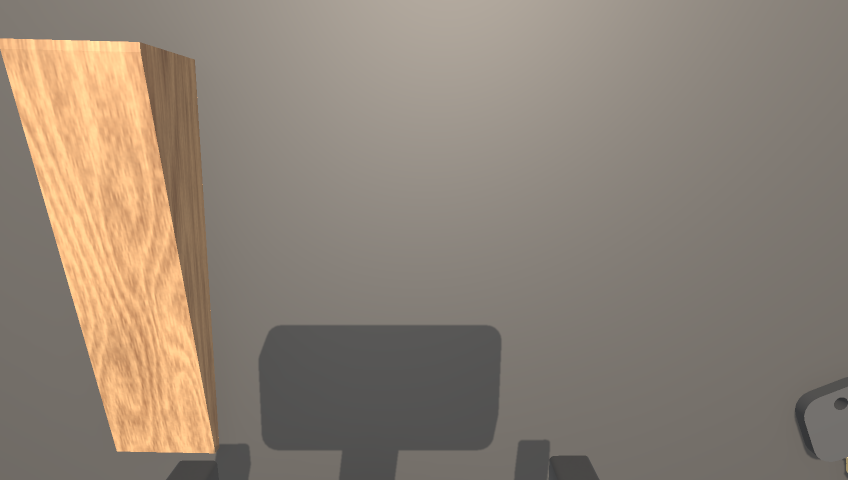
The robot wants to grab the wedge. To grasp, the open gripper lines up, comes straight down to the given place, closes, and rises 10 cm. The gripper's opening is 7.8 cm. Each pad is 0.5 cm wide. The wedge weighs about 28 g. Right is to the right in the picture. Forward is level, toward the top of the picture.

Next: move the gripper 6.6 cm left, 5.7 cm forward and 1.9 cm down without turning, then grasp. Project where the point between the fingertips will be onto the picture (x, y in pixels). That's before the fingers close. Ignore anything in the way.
(121, 222)

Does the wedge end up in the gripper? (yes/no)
yes
